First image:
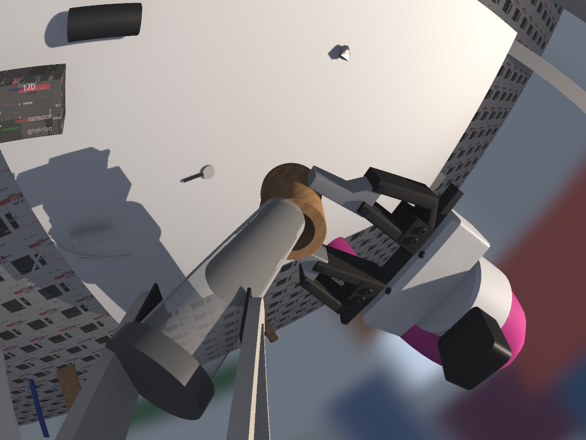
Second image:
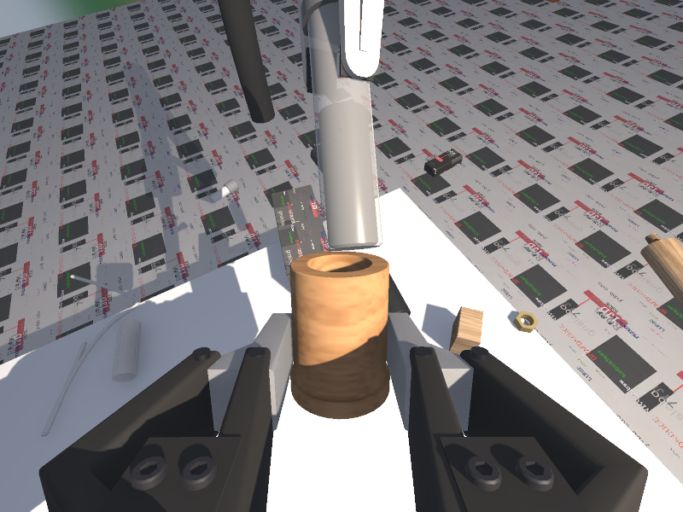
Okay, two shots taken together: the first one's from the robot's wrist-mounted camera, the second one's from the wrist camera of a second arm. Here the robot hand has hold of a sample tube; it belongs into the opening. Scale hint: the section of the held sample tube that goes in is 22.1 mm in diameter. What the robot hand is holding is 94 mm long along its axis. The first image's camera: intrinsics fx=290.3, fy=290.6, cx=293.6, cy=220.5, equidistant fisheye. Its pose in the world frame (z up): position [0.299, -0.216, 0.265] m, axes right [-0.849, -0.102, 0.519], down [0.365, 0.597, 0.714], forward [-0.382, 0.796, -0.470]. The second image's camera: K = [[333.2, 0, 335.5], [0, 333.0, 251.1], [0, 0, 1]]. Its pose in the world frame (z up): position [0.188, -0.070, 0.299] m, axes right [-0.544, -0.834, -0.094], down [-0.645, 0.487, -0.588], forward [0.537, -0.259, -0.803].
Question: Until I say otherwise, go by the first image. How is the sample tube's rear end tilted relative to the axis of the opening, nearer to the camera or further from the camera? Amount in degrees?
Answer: Nearer, 4.6 degrees
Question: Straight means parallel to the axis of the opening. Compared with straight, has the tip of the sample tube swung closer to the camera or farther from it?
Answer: farther
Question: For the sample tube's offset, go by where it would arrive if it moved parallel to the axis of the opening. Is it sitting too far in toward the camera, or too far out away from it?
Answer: Too far in toward the camera
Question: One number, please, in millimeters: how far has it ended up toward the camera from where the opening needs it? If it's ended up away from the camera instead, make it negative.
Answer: +8 mm
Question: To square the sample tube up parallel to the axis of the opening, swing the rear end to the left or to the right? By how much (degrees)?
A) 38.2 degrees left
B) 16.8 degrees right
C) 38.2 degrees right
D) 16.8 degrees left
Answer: B
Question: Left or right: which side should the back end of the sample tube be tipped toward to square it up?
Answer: Right
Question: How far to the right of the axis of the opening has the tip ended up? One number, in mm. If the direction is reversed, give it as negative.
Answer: -4
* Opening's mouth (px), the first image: (291, 231)
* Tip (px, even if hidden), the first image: (282, 219)
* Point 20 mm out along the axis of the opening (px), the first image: (291, 255)
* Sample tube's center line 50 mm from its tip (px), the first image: (233, 279)
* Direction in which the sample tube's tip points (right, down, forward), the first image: [0.28, -0.39, 0.88]
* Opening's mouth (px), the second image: (339, 262)
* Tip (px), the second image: (353, 248)
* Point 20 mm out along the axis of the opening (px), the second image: (339, 206)
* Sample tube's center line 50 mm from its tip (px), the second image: (343, 118)
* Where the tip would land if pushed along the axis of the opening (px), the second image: (353, 256)
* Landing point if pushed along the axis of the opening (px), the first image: (282, 215)
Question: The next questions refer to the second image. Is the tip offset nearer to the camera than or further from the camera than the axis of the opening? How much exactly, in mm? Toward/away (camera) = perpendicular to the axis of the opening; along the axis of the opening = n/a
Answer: Further, 8 mm
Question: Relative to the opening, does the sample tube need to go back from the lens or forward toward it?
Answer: Forward toward the lens, 8 mm.
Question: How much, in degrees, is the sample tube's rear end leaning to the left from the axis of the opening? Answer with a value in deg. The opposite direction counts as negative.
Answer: 4.4
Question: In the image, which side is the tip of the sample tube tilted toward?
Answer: Right
